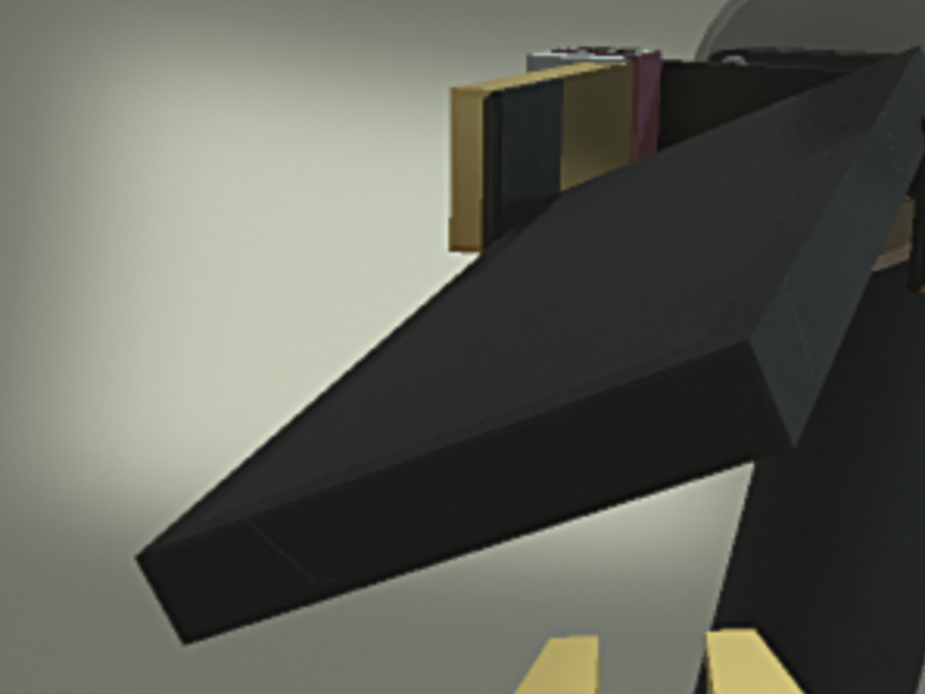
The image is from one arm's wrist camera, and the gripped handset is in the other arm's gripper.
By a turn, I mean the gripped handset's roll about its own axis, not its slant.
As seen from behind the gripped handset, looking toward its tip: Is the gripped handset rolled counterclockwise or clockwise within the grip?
clockwise

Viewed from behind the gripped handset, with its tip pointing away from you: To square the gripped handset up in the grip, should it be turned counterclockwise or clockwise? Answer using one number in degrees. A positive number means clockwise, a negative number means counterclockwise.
-25

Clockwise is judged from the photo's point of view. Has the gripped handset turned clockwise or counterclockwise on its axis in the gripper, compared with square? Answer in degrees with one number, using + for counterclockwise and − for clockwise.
25
